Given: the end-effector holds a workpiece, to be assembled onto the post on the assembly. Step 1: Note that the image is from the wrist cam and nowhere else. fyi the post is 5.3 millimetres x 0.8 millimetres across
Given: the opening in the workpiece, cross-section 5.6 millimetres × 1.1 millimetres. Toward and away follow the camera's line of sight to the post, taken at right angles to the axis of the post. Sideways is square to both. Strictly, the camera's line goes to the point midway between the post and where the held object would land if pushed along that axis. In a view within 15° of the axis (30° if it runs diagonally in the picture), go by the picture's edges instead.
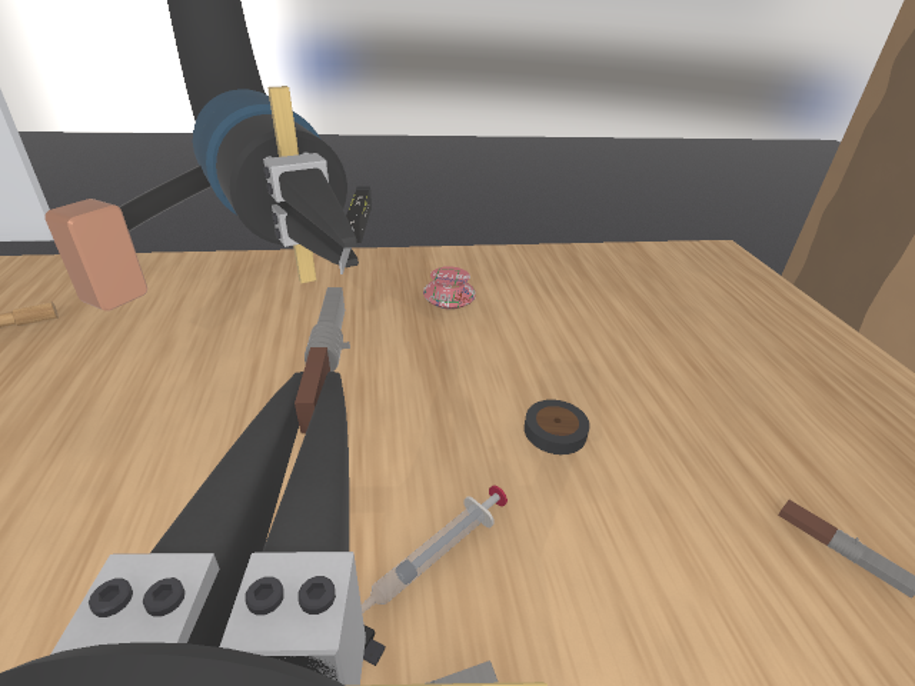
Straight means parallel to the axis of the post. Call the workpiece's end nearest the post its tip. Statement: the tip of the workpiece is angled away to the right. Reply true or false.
false

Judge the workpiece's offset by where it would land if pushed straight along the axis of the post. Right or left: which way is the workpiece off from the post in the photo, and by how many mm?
Right, 1.8 mm

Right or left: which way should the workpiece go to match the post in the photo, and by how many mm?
Left, 1.8 mm

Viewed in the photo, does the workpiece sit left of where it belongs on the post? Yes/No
No
